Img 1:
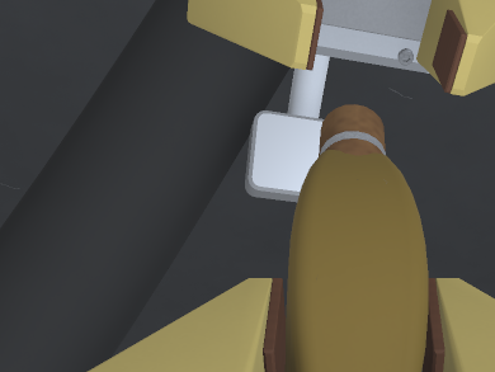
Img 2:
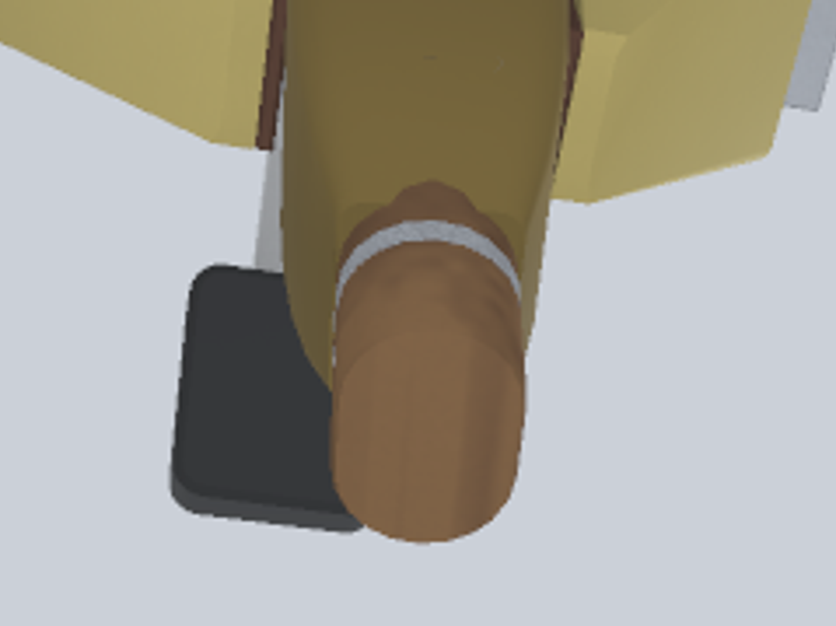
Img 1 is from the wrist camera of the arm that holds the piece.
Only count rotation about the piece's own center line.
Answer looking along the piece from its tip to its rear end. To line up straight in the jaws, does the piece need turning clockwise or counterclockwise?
clockwise

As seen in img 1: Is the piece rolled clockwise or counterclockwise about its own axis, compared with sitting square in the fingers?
clockwise

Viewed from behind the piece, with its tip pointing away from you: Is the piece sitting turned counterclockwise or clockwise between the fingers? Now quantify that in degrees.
5° clockwise
